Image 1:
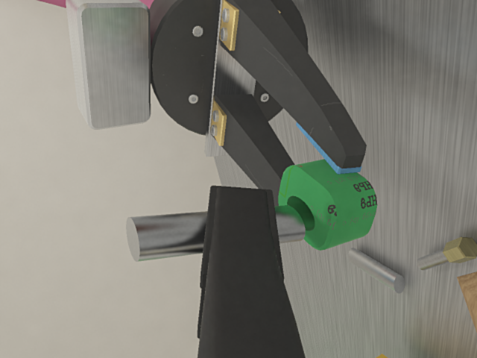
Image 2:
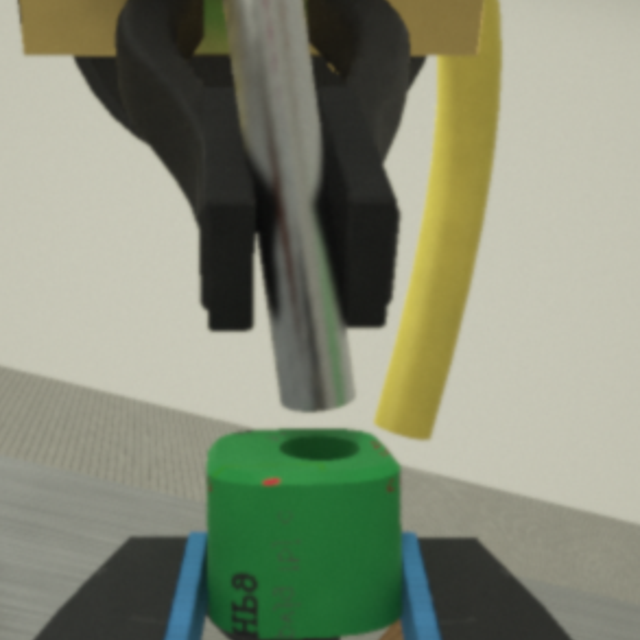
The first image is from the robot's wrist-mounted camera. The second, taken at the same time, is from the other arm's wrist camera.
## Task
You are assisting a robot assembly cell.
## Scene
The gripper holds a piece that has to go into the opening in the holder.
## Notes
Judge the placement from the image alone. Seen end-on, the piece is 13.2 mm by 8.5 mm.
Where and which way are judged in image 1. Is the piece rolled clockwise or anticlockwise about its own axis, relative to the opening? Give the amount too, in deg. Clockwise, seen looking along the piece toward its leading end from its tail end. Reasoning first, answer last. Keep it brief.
Across its leading end, its midline runs from [288, 235] to [295, 210]
Matched to the opening, that would run from [287, 234] to [295, 210]
So it's rolled about 1° anticlockwise
Answer: Anticlockwise, 1°
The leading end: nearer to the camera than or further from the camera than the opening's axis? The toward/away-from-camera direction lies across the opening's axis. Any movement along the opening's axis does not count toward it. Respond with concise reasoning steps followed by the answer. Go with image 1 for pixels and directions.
Image 1: leading end at [291, 222], opening at [300, 213]
Image 2: leading end at [317, 397], opening at [319, 447]
Let g be the gap along the axis, d the offset away from image 1's camera, and s the offset downward in image 1
s ≈ 2.0 mm
In image 1 it looks 3.1 mm out along the axis: 0.82 g + 0.57 d - 0.01 s = 3.1
In image 2 it looks 5.5 mm out along the axis: 0.98 g - 0.13 d + 0.15 s = 5.5
Solving: g = 5.1 mm, d = -1.8 mm
Answer: Nearer
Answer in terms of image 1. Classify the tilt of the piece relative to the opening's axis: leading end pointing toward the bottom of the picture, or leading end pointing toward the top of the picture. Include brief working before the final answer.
Leading end at [291, 222]
30 mm back along its center line: [193, 232]
If it were straight, that would be at [194, 250]
The difference has a component of 17.3 px toward the top of the picture
At about 4.04 px/mm, that's 17.3 / 4.04 = 4.3 mm
Its tail end leans asin(4.3 / 30) = 8° that way, so its leading end points toward the bottom of the picture
Answer: Down
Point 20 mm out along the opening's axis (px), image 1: [241, 229]
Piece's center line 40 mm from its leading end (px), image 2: [267, 36]
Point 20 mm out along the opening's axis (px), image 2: [316, 264]
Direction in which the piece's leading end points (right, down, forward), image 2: [0.14, 0.99, 0.10]
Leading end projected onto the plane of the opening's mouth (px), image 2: [318, 442]
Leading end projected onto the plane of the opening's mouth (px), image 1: [306, 218]
